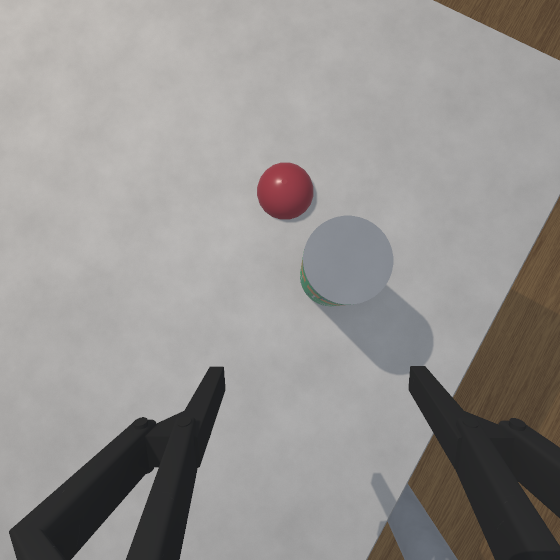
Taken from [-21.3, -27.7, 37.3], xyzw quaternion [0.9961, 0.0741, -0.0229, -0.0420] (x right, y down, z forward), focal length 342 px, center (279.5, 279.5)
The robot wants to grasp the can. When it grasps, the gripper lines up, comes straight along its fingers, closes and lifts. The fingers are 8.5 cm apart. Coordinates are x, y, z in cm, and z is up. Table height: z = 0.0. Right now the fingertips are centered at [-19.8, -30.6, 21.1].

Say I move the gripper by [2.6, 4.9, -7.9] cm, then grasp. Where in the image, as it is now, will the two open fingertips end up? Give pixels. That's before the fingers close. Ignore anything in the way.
[294, 291] and [416, 289]

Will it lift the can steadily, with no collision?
No

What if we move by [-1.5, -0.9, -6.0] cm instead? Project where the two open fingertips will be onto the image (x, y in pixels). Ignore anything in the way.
[218, 371] and [352, 370]

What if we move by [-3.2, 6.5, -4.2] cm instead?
[204, 248] and [344, 246]
